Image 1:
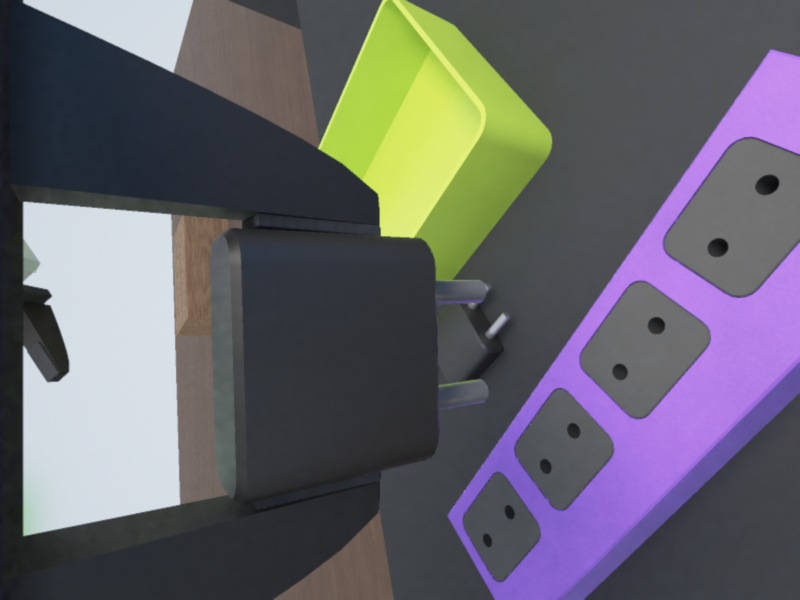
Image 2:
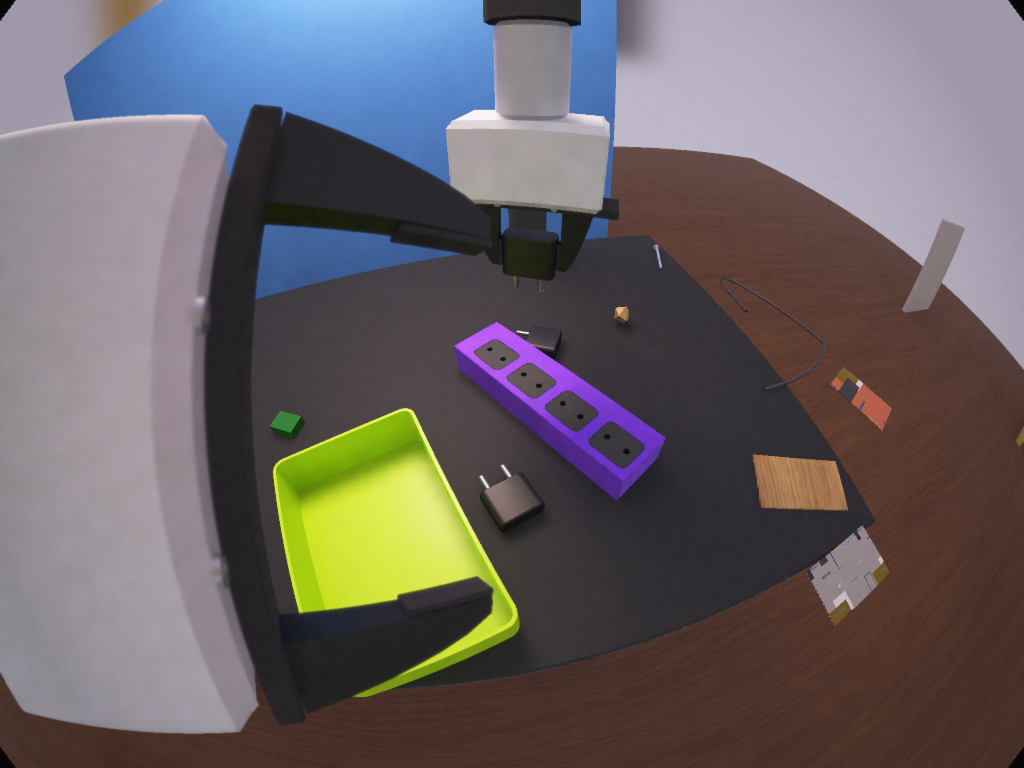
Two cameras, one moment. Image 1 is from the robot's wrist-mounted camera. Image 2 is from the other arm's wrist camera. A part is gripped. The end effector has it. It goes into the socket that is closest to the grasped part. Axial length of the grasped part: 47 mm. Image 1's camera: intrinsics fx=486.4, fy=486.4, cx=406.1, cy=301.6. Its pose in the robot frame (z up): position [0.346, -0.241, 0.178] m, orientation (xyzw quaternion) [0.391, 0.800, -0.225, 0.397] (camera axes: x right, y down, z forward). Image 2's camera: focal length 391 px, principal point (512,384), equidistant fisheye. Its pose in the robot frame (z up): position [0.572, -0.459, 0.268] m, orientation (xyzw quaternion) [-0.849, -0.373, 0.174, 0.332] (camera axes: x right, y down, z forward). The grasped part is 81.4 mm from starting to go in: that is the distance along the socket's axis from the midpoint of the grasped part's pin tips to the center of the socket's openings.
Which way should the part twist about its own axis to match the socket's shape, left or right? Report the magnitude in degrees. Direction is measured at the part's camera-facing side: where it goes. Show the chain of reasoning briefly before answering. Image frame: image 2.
Across its tip, its midline runs from (513,287) to (543,291)
Matched to the socket, that would run from (517,282) to (539,297)
So it's rolled about 37° right
So: Left, 37°
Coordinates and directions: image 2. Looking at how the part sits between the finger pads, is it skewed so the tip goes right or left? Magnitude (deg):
Left, 2°
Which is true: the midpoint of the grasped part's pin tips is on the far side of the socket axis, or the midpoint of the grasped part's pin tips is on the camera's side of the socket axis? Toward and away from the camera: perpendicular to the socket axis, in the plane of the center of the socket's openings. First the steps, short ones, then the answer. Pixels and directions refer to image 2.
Image 2: tip at (528,289), socket at (531,379)
Image 1: tip at (481,340), socket at (637,349)
Let g be the gap along the axis, d the offset away from image 2's camera, and s the offset to the right in image 2
s ≈ -0.7 mm
In image 2 it looks 67.1 mm out along the axis: 0.7 g + 0.71 d = 67.1
In image 1 it looks 26.9 mm out along the axis: 0.48 g - 0.87 d - 0.09 s = 26.9
Solving: g = 81.5 mm, d = 14.1 mm
So: Far side
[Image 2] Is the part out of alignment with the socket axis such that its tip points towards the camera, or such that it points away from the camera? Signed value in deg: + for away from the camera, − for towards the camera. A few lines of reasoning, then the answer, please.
If it were straight, the part would be seen about 58° from end-on
It's seen about 54° from end-on
Its back end leans 58 - 54 = 4° towards the camera, so its tip points away from the camera
So: 4
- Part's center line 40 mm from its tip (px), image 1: (275,359)
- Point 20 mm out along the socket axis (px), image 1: (600,350)
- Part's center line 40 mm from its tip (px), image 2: (530,243)
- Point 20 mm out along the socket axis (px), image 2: (530,362)
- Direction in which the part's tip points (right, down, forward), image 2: [-0.01, 0.64, 0.77]
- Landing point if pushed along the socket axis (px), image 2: (530,368)
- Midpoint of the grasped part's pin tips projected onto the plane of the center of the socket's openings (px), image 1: (684,341)
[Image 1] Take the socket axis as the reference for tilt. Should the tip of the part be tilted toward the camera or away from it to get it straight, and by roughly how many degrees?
Away from the camera, 4°
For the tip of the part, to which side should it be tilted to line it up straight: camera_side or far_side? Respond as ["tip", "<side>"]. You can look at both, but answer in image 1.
["tip", "far_side"]
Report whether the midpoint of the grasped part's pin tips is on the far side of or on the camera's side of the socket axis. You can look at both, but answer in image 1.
Camera's side
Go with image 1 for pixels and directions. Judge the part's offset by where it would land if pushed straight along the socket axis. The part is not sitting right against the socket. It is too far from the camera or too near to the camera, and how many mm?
Too near to the camera, by 14.0 mm.
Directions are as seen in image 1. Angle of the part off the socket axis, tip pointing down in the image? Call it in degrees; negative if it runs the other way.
-4
